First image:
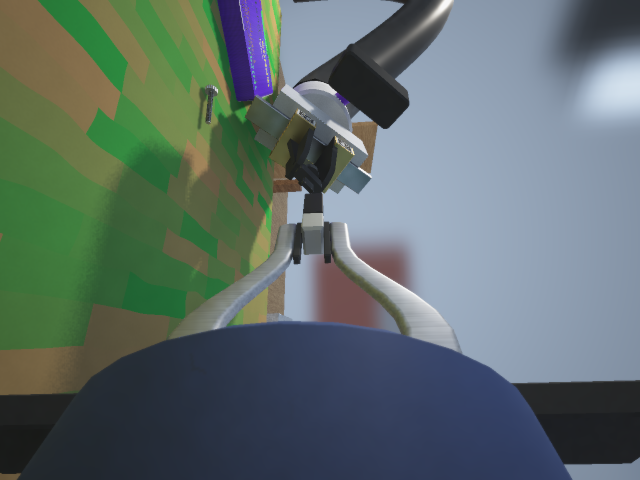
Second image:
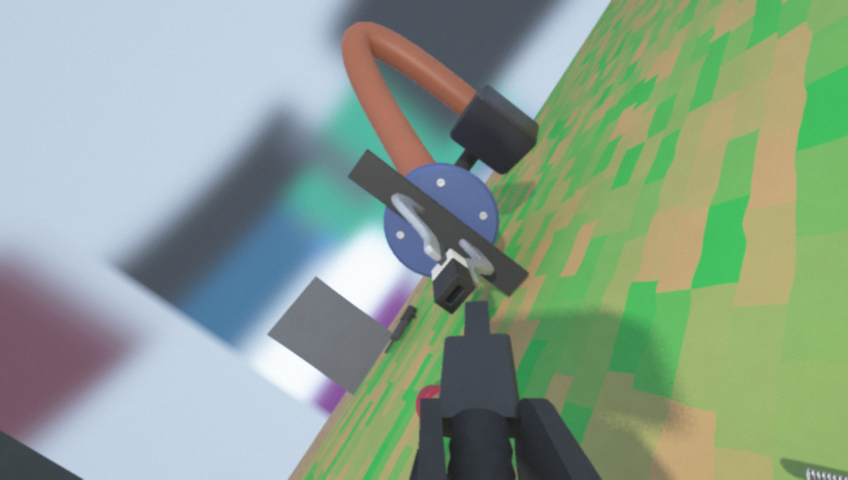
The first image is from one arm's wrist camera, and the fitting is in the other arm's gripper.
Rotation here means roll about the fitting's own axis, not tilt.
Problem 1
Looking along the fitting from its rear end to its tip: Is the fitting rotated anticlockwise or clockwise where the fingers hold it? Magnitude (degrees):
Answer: Anticlockwise, 11°

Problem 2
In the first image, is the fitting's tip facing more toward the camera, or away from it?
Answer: Toward

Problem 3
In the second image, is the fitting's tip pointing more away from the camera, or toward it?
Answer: Away

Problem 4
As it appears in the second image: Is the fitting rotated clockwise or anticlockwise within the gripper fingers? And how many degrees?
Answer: Anticlockwise, 11°
